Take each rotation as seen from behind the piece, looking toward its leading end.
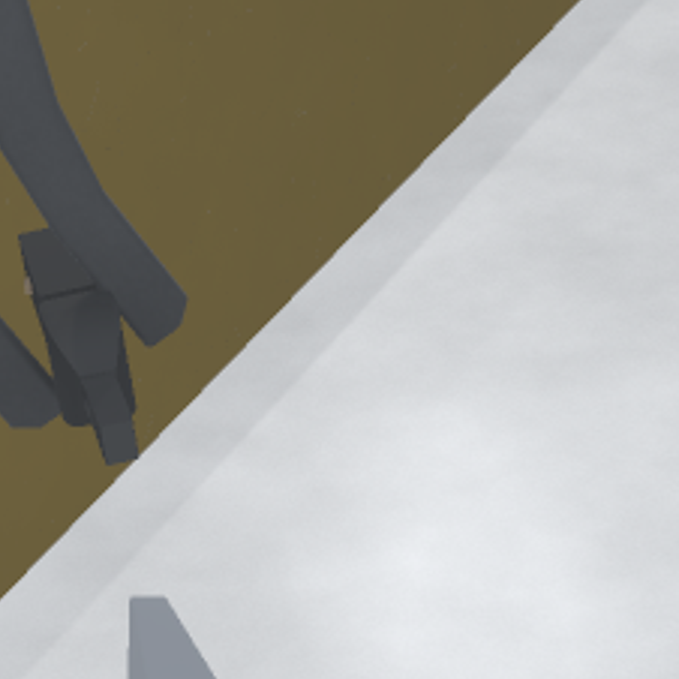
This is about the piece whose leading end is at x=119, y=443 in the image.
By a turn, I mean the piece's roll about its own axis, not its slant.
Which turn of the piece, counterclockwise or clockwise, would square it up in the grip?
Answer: clockwise

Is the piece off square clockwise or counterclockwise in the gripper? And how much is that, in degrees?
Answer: counterclockwise, 26.0°
